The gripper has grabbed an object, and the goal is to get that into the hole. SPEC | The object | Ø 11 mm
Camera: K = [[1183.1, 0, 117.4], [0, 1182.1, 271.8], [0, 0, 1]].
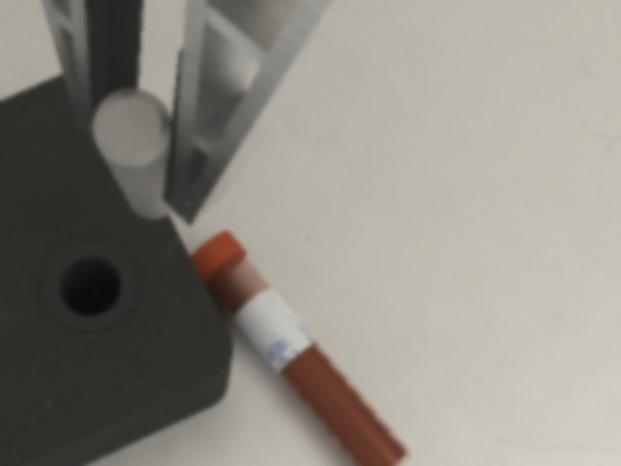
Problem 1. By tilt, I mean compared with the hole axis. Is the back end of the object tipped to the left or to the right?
left

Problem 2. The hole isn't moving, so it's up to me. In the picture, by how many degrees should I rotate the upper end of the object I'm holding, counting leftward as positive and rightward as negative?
-3°

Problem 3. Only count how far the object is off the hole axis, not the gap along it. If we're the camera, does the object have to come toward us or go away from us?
toward us

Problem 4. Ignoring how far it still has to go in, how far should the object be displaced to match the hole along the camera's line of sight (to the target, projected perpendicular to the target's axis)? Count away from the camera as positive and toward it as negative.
-11.0 mm

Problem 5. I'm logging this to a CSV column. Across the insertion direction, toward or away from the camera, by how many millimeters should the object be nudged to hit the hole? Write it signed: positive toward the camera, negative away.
11.0

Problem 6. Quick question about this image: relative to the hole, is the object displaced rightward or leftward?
It's displaced rightward.

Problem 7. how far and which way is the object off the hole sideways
17.1 mm right

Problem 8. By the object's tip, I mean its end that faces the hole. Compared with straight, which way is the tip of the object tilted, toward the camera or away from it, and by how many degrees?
Away from the camera, 15°

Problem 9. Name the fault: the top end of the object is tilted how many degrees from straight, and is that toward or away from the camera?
15 degrees toward the camera
